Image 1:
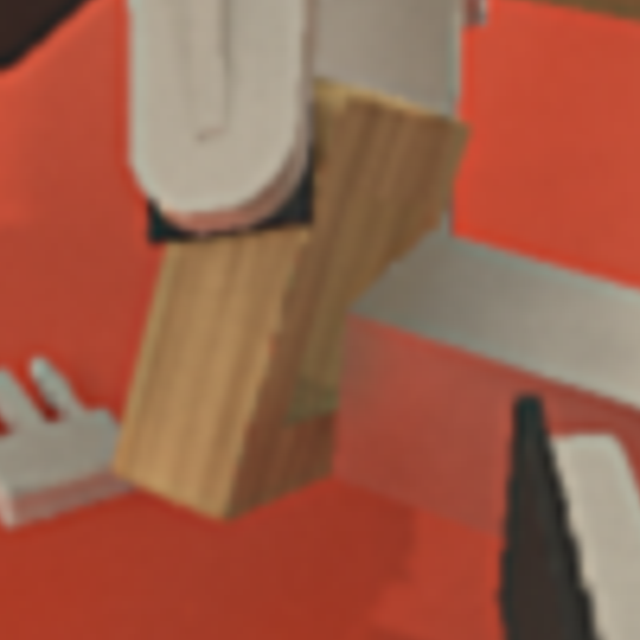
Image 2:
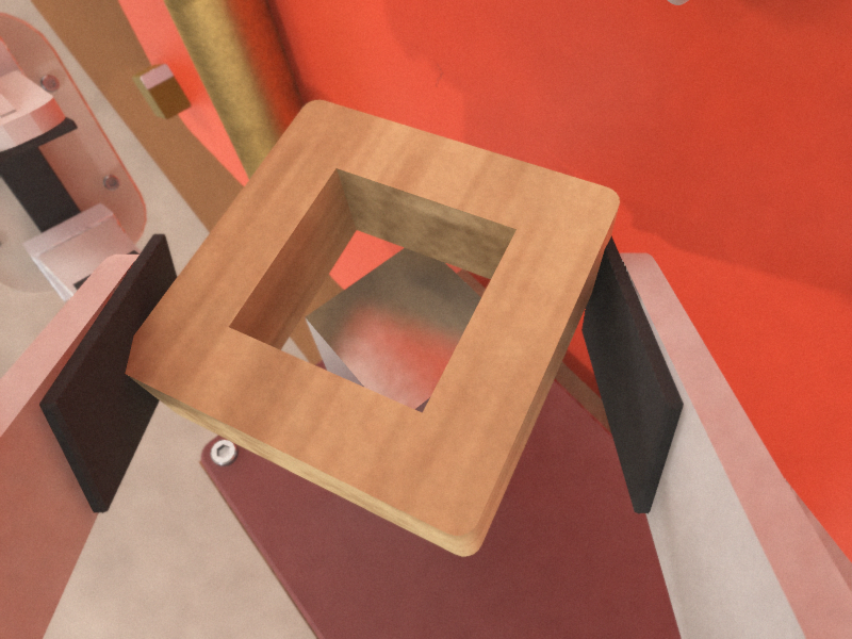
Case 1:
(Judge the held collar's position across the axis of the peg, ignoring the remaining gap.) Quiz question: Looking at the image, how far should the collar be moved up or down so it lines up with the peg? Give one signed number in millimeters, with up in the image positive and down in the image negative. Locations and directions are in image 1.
-3.9 mm

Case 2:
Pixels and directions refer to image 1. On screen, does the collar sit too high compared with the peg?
Yes

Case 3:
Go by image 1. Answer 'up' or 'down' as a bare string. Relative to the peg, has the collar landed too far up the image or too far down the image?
up

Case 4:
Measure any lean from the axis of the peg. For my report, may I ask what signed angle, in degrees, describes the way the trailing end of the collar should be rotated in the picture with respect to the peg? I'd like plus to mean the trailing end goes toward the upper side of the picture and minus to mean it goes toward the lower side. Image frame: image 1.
-2.4°

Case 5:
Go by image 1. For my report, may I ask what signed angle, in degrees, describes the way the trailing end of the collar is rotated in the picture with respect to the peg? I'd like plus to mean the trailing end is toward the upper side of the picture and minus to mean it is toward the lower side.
+2.4°

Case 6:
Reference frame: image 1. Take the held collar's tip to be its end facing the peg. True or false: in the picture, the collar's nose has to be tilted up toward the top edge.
True

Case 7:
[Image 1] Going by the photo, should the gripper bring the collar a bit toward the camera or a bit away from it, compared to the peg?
A bit away from the camera, 1.0 mm.

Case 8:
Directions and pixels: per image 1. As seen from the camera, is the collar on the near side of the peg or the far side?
near

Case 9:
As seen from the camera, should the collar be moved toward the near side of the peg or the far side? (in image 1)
far

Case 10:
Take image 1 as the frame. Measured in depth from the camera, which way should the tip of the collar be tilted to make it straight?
Toward the camera

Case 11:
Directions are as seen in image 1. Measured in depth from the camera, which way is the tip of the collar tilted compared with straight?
Away from the camera
